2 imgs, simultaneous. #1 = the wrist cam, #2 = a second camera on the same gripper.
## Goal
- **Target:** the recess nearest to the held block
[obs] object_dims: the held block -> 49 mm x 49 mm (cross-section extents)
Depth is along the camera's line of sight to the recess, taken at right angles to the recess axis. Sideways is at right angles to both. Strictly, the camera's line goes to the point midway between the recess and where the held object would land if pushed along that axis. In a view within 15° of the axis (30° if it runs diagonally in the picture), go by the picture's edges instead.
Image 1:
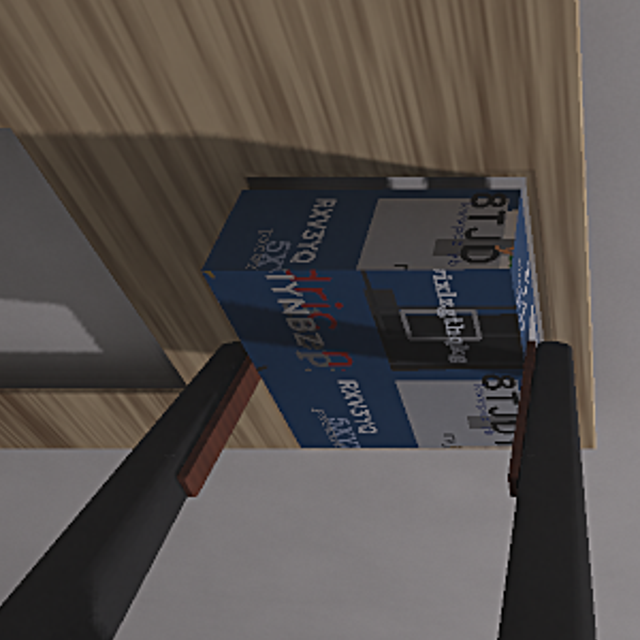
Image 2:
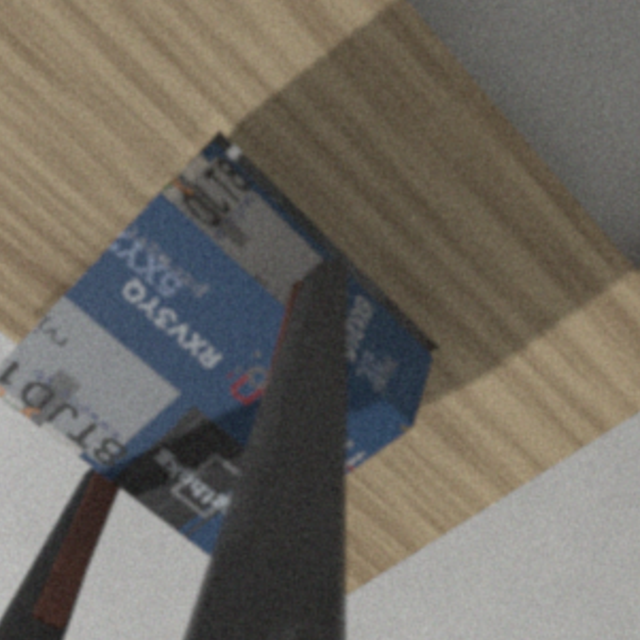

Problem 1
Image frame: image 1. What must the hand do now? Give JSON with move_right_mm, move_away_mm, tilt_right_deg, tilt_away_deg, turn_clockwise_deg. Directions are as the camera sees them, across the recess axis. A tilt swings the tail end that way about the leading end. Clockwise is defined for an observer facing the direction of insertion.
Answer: {"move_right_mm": 0.0, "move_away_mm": 0.0, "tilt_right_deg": 0, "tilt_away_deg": 0, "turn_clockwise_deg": 0}
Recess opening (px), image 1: [412, 284]
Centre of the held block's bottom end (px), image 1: [411, 291]
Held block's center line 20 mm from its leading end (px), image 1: [392, 366]
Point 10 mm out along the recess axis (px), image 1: [403, 319]
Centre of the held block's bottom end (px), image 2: [237, 338]
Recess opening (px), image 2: [241, 332]
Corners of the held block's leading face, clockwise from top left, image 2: [213, 141], [433, 356], [256, 490], [47, 320]
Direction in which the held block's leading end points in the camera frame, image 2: [0.11, -0.57, 0.81]
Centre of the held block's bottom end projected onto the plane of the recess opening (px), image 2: [241, 332]
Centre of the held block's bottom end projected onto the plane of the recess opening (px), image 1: [412, 284]
